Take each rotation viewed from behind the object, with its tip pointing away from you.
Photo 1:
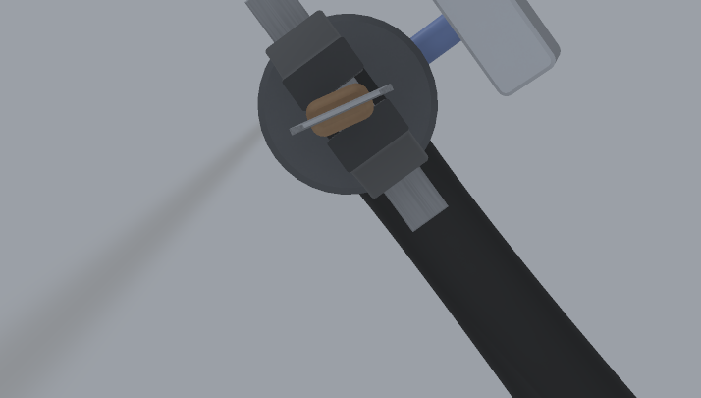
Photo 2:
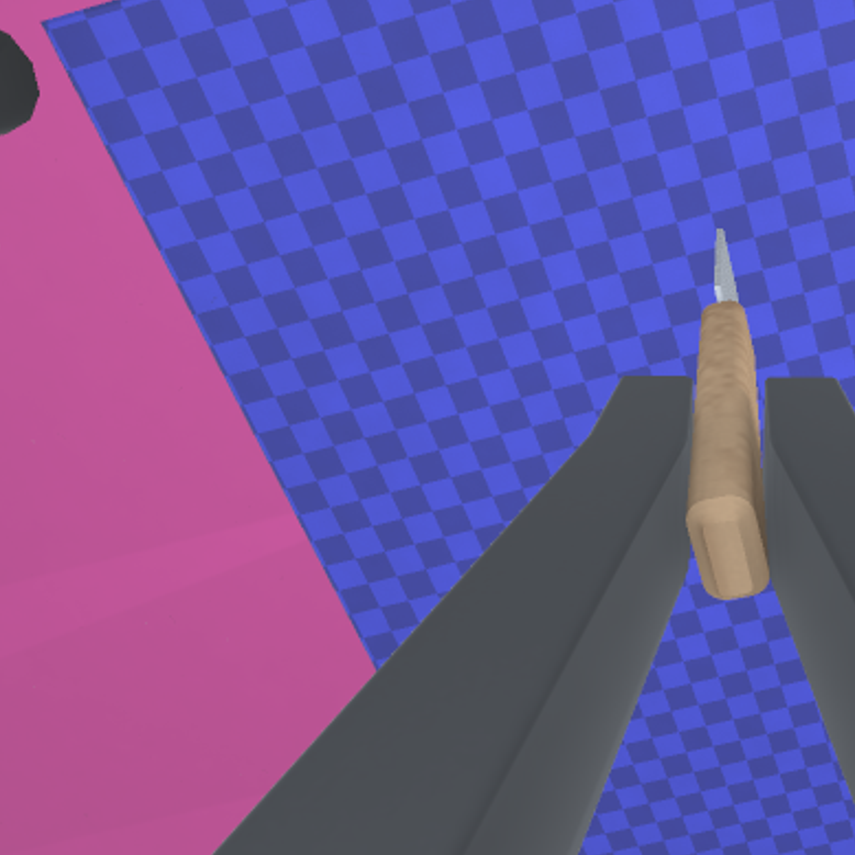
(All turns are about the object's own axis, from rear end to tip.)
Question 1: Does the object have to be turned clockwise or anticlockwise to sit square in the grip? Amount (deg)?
clockwise, 12.3 degrees
